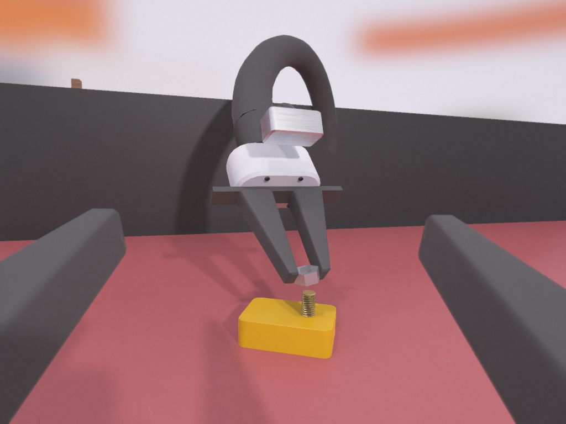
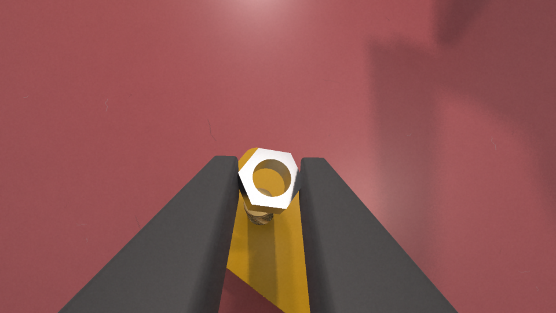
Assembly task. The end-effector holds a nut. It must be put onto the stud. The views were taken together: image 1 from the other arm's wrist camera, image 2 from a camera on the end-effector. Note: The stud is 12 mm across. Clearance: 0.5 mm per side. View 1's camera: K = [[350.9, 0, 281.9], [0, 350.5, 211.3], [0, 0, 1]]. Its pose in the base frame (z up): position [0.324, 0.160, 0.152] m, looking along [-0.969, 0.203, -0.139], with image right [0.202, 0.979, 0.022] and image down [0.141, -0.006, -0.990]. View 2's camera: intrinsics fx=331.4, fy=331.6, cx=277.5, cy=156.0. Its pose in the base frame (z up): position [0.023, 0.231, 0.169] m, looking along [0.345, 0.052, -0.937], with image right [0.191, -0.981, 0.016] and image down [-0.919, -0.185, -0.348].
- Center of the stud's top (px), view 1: (308, 292)
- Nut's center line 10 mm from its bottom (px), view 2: (271, 177)
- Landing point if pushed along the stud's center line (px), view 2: (267, 193)
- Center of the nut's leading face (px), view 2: (266, 185)
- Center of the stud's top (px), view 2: (258, 202)
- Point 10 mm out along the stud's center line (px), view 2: (257, 195)
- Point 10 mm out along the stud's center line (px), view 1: (309, 280)
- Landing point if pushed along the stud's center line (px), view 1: (307, 294)
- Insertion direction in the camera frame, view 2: [-0.02, 0.35, 0.94]
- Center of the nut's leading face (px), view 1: (307, 280)

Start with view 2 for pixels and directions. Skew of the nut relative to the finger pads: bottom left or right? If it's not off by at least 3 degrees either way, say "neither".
Left

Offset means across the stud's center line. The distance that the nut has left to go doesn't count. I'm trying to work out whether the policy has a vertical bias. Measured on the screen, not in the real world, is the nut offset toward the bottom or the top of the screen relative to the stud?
Top

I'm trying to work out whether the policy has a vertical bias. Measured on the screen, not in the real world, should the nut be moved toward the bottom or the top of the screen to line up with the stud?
Bottom

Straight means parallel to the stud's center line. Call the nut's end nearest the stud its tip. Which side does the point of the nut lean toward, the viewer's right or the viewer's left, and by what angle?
The viewer's left, 11°

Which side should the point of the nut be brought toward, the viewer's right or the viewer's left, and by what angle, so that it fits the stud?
The viewer's right, 11°
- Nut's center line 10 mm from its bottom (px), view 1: (306, 269)
